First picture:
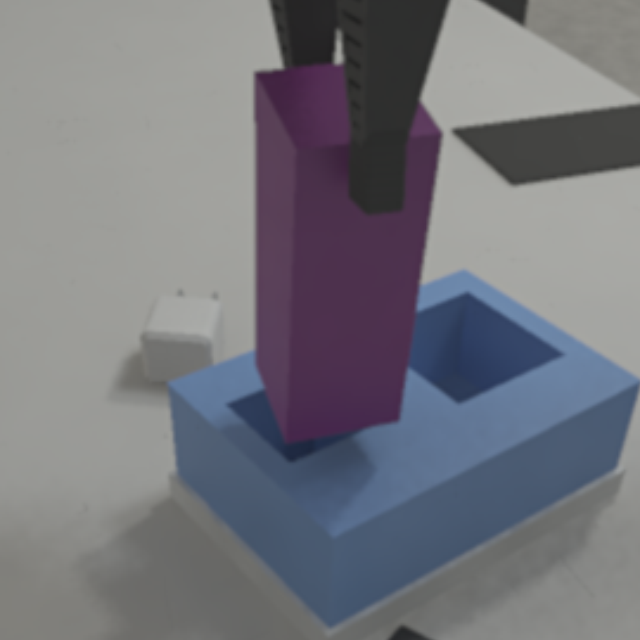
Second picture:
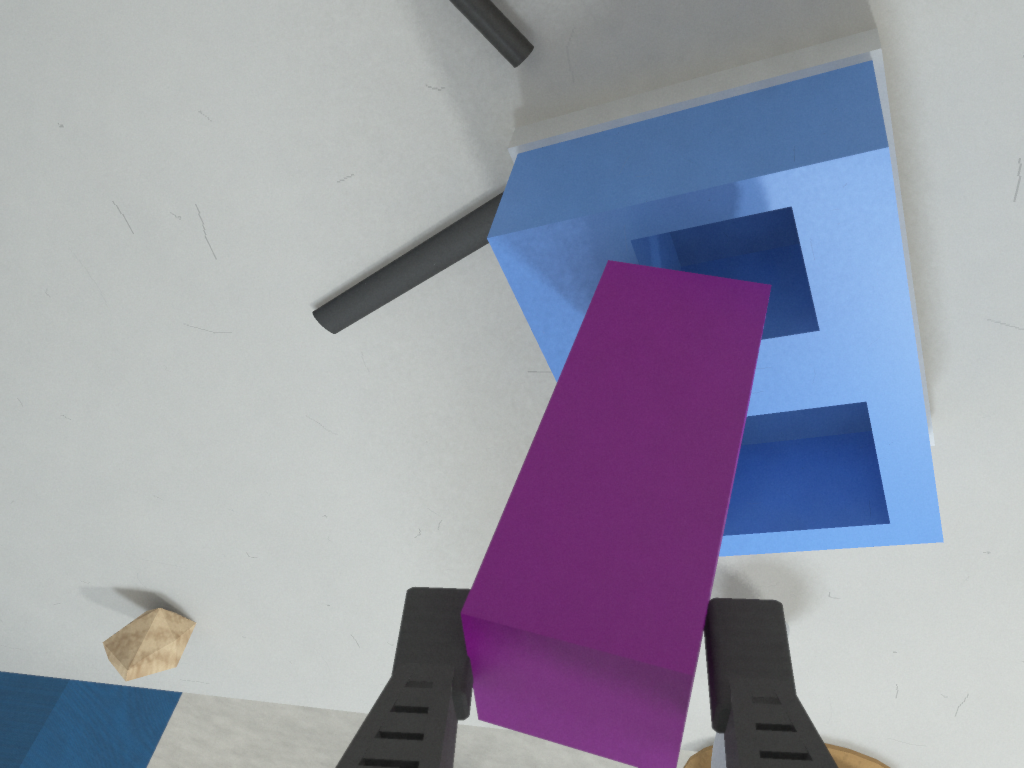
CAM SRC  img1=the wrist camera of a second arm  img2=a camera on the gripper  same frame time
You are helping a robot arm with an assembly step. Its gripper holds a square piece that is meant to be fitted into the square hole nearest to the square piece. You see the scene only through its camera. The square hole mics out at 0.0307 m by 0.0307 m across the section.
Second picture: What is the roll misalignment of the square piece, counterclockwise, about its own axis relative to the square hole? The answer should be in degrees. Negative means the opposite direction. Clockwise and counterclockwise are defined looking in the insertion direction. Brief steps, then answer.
Across its tip, its midline runs from (606, 321) to (759, 347)
Matched to the square hole, that would run from (609, 340) to (758, 326)
So it's rolled about 19° clockwise
Answer: -19
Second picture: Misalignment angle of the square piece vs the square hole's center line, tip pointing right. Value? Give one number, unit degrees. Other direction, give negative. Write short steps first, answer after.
Tip at (681, 333)
50 mm back along its center line: (621, 536)
If it were straight, that would be at (661, 544)
The difference has a component of 39.9 px left
At about 6.47 px/mm, that's 39.9 / 6.47 = 6.2 mm
Its tail end leans asin(6.2 / 50) = 7° that way, so its tip points right
Answer: 7
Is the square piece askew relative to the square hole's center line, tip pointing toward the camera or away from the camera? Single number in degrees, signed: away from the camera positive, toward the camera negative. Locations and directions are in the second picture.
1
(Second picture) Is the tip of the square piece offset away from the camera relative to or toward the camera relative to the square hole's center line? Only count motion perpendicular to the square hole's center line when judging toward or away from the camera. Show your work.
The second picture: tip at (681, 333), square hole at (726, 286)
The first picture: tip at (325, 392), square hole at (303, 412)
Let g be the gap along the axis, d the offset away from the second picture's camera, and s the offset to the right in the second picture
s ≈ -8.1 mm
In the second picture it looks 9.4 mm out along the axis: 0.62 g + 0.79 d + 0.03 s = 9.4
In the first picture it looks 5.6 mm across the axis (right is positive): 0.94 d - 0.34 s = 5.6
Solving: g = 11.7 mm, d = 3.0 mm
Answer: Away
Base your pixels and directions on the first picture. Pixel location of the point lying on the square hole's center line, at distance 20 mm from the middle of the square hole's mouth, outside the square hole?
(304, 350)
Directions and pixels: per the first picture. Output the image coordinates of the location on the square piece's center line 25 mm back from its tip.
(331, 315)
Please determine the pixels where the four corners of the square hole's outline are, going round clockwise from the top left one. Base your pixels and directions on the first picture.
(224, 404), (315, 367), (383, 421), (290, 463)
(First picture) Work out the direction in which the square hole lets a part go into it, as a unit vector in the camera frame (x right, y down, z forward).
[-0.04, 0.71, 0.70]
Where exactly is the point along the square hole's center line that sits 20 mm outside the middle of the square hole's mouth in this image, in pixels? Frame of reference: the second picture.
(723, 353)
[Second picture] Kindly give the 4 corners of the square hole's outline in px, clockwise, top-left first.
(630, 240), (791, 206), (819, 330), (671, 353)
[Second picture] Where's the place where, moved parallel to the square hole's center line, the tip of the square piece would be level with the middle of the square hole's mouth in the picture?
(685, 296)
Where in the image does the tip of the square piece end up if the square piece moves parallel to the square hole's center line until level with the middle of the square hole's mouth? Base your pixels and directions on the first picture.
(324, 428)
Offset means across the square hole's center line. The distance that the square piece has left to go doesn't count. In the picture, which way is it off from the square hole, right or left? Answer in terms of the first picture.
right
